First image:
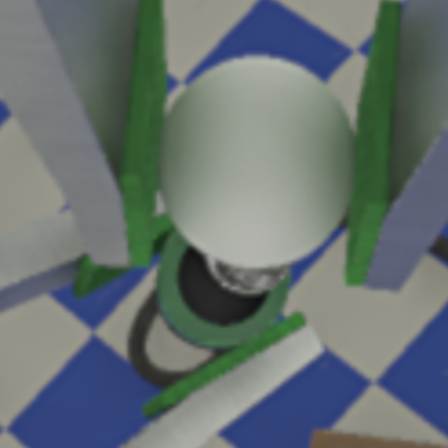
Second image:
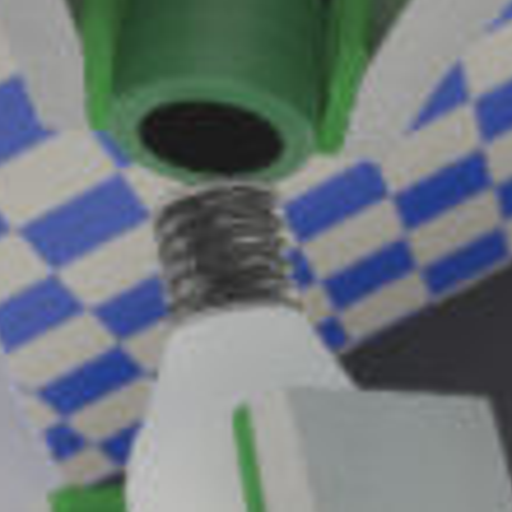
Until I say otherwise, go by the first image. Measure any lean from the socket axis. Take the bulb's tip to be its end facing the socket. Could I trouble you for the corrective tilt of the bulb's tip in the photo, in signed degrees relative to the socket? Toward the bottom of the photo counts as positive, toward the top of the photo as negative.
-17°
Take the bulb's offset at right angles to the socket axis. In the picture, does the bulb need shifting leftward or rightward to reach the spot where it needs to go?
It needs shifting leftward.
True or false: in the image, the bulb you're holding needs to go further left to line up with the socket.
True
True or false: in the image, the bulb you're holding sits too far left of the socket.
False
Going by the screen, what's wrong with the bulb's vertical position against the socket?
It's high
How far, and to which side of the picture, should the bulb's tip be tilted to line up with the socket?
2° to the left
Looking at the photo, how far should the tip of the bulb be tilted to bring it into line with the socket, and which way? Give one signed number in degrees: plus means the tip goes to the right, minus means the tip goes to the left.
-2°
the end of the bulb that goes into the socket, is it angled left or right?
right
